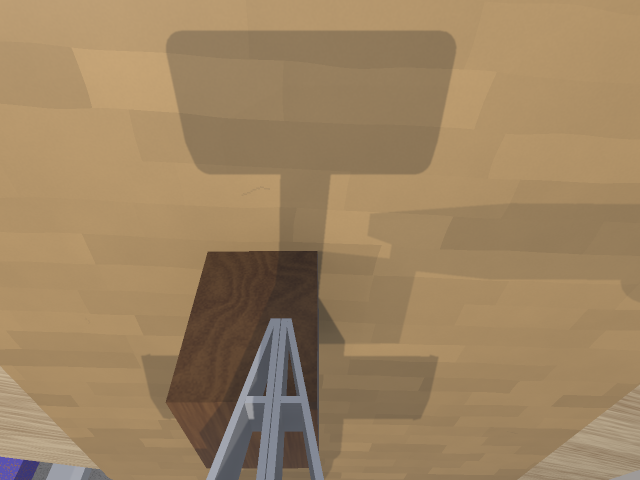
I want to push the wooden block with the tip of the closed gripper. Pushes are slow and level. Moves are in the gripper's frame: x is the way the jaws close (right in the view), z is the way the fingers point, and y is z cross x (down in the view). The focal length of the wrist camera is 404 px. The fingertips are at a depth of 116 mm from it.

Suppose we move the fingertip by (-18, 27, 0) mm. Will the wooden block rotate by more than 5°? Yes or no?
Yes
